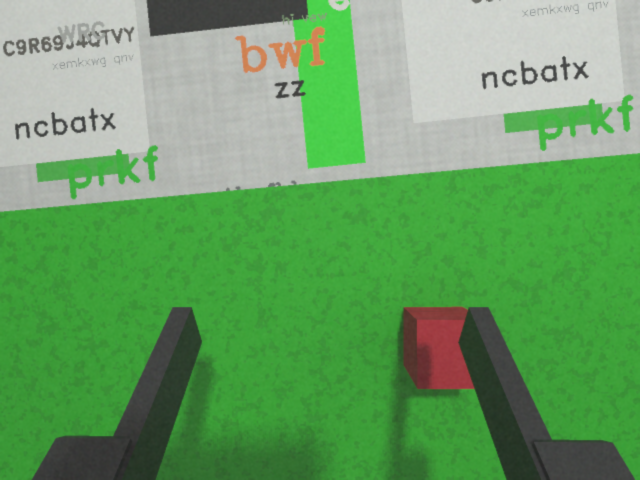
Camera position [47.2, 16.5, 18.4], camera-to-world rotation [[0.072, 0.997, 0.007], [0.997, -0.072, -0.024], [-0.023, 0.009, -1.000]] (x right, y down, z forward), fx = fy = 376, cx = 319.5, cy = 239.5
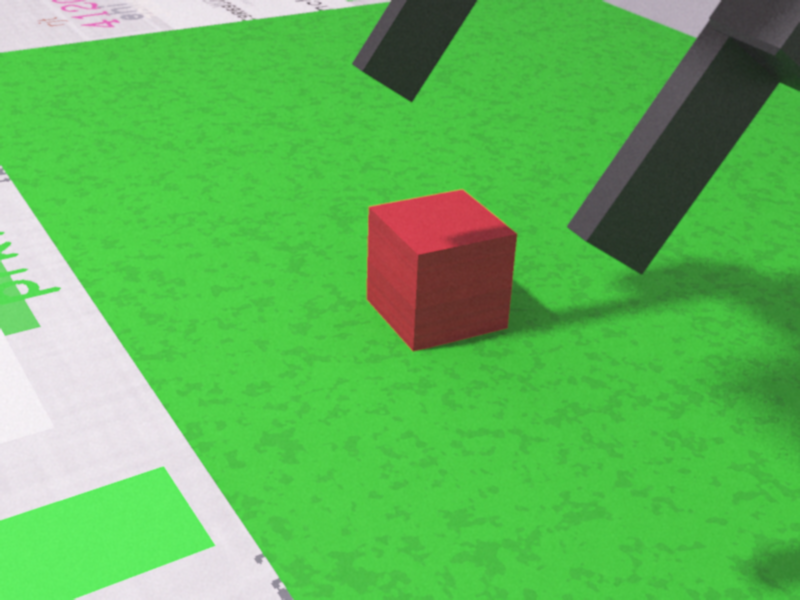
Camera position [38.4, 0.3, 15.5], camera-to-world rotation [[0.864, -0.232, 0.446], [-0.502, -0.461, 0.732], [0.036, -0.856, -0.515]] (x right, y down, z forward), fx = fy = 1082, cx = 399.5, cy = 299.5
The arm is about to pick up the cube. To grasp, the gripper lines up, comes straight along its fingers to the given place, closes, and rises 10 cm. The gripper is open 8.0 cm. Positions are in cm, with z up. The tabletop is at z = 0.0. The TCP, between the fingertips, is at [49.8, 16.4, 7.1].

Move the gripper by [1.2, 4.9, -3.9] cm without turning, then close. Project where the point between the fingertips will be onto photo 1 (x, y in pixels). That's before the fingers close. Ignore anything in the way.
[453, 322]

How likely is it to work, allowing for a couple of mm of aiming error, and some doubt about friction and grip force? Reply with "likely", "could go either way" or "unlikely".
could go either way
